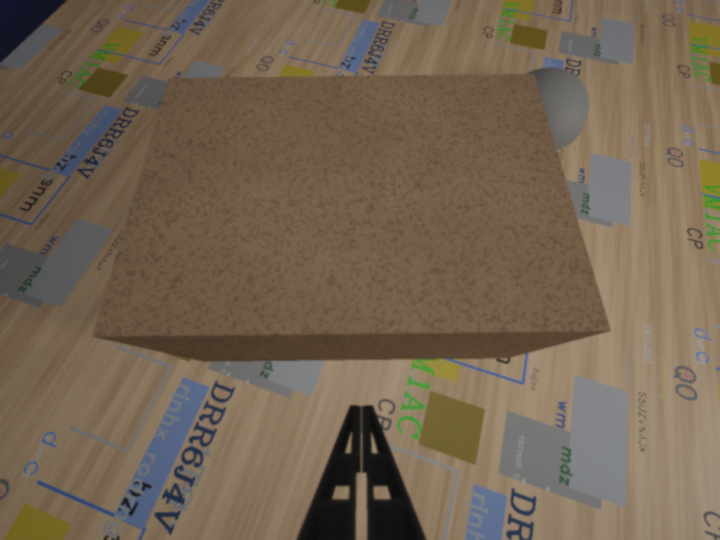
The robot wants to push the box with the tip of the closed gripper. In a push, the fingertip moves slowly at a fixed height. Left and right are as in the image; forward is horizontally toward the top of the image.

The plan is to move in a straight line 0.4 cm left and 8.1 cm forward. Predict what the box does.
It slides along with almost no turn.

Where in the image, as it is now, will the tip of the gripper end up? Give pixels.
(352, 217)

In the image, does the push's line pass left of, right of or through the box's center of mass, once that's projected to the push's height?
Through it

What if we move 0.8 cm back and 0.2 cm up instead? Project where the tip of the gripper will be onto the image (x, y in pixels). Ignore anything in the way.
(361, 437)

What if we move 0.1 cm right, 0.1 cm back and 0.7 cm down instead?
(363, 414)

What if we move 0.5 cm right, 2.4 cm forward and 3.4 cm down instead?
(372, 354)
